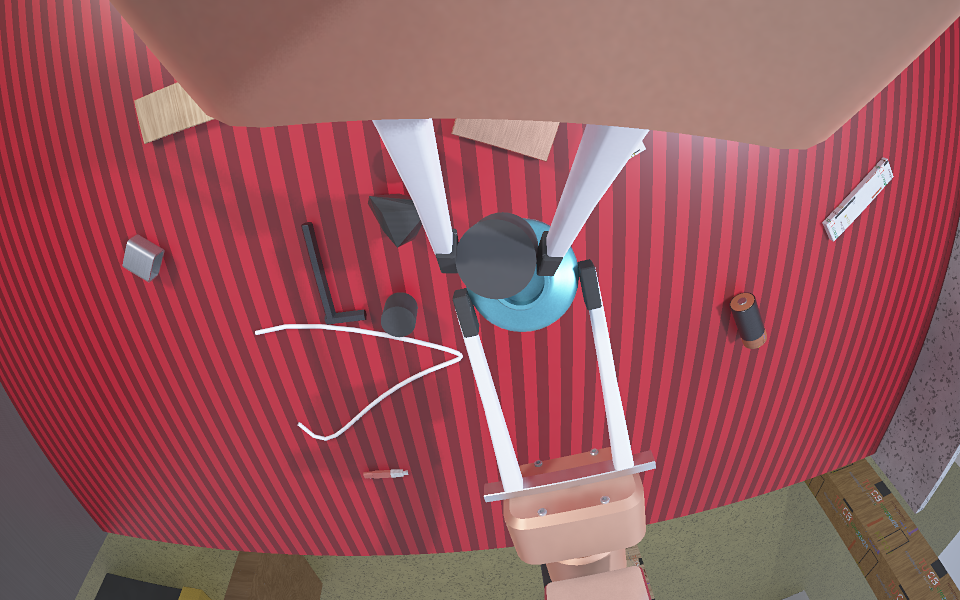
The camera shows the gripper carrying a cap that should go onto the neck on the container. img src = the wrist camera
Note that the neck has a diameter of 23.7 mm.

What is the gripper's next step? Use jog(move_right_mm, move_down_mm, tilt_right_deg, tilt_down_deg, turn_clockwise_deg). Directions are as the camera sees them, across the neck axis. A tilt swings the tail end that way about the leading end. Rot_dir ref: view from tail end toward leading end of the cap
jog(6.5, 13.9, 2, -6, 0)
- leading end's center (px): (503, 247)
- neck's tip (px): (520, 281)
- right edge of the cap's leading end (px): (538, 248)
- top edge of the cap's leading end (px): (502, 212)
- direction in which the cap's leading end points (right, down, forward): [0.15, -0.28, 0.95]
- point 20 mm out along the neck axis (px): (518, 289)
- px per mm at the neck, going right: 2.5
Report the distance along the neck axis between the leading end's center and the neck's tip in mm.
Hard to tell from nearly end-on: roughly 0 to 19 mm. A side view would settle it.
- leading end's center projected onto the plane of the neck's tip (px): (503, 246)
